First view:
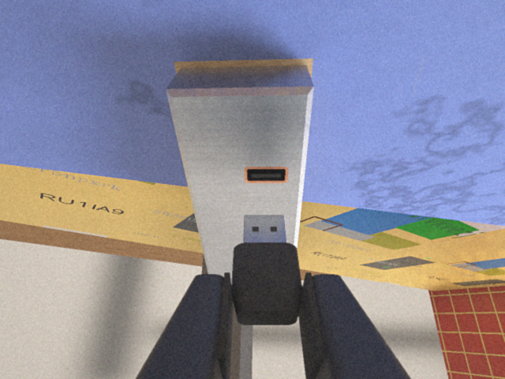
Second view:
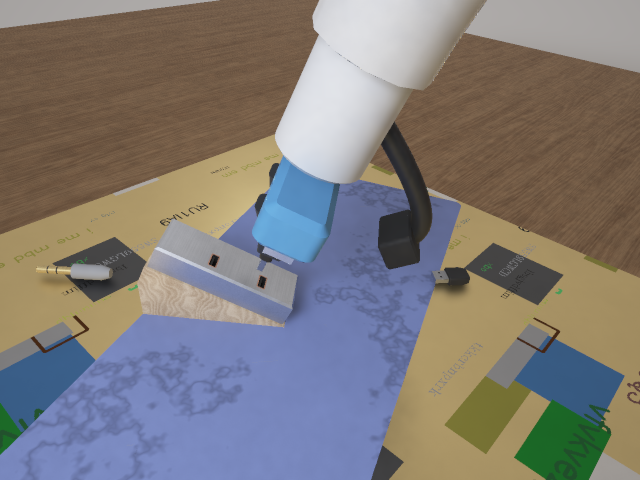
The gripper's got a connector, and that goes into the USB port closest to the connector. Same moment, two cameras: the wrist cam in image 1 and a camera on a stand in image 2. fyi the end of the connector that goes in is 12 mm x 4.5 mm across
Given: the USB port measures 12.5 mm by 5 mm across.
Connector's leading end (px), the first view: (263, 219)
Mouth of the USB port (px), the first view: (266, 175)
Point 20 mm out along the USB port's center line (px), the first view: (265, 219)
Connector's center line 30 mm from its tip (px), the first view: (267, 318)
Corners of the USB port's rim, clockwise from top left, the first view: (246, 168), (285, 168), (285, 181), (247, 181)
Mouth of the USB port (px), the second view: (262, 282)
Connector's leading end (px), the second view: (261, 265)
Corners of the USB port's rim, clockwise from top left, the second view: (260, 275), (266, 278), (263, 288), (257, 286)
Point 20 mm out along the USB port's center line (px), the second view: (273, 263)
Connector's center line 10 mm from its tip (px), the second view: (265, 256)
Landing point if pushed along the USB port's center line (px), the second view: (253, 277)
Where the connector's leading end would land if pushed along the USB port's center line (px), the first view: (264, 191)
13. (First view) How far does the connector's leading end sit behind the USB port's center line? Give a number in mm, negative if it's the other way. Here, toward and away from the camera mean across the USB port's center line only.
6.8
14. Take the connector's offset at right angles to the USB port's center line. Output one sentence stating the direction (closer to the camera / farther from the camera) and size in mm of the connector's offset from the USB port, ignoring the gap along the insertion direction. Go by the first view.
The connector is 6.8 mm farther from the camera.
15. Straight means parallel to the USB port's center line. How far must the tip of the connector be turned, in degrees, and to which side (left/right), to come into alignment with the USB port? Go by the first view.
2 degrees, right
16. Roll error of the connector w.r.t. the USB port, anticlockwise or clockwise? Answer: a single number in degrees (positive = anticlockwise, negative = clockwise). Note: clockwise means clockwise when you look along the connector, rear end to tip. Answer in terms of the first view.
-2
